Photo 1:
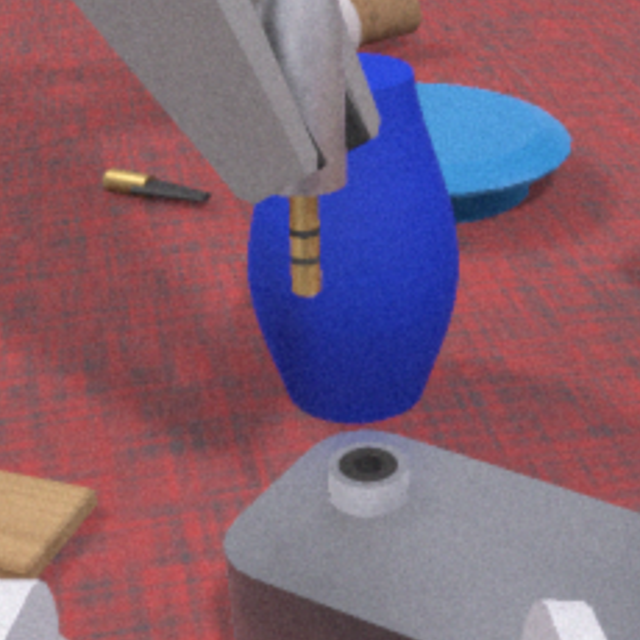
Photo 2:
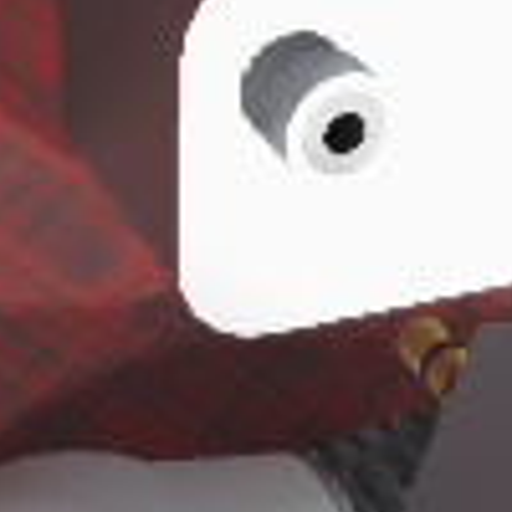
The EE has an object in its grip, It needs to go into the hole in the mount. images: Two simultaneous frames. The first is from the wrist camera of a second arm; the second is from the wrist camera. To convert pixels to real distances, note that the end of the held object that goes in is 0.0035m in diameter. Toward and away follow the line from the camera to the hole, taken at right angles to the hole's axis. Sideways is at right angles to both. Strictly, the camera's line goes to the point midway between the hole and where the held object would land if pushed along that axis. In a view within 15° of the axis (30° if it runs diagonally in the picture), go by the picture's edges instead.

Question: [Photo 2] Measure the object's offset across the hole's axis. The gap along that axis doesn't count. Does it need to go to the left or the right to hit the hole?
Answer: right
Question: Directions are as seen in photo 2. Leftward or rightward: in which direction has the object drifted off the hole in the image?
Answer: Leftward
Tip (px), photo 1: x=306, y=293
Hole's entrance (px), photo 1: x=368, y=464
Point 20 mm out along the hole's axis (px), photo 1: x=365, y=331
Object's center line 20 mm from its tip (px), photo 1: x=301, y=134
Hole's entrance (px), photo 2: x=344, y=133
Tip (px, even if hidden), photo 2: x=415, y=334
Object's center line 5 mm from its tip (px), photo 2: x=447, y=368
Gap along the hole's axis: 25 mm
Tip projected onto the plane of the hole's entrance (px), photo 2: x=267, y=170
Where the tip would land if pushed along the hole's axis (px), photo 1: x=314, y=459
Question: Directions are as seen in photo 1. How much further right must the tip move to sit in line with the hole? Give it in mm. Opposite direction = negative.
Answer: 7
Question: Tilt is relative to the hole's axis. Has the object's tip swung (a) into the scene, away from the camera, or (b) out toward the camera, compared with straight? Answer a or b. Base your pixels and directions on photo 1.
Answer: b
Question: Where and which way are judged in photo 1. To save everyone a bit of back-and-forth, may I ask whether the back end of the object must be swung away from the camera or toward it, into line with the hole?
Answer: Toward
